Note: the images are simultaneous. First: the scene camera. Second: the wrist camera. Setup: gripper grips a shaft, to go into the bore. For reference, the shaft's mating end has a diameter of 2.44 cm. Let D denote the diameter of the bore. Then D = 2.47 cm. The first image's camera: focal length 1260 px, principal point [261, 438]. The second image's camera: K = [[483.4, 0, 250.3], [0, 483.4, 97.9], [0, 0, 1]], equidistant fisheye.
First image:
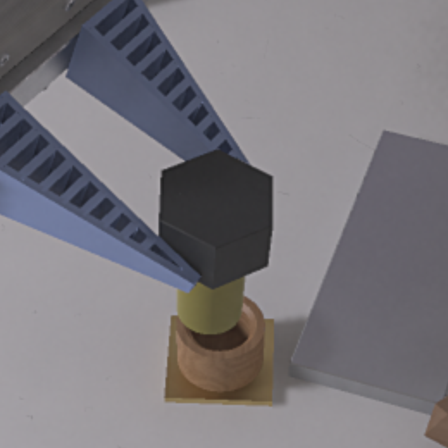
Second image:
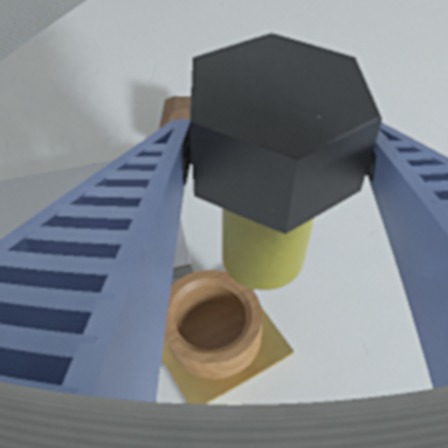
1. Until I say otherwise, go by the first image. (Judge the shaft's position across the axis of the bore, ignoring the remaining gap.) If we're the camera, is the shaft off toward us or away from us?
toward us

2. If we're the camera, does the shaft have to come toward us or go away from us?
away from us

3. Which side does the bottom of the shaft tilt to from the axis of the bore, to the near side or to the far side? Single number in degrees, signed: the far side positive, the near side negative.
5.0

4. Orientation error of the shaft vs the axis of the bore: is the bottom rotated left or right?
Left

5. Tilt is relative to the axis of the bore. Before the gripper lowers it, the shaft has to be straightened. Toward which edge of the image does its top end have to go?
Left
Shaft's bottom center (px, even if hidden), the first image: [209, 309]
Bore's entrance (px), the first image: [220, 323]
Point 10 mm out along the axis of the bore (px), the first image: [220, 307]
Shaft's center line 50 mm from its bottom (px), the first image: [214, 221]
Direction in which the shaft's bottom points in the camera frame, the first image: [-0.07, 0.50, 0.86]
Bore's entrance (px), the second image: [209, 314]
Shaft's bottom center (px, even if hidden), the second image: [263, 257]
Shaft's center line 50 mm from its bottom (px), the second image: [277, 130]
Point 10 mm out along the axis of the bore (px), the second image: [207, 303]
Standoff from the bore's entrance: 29.9 mm
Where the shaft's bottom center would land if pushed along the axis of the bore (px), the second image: [261, 297]
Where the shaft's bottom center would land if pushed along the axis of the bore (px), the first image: [209, 359]
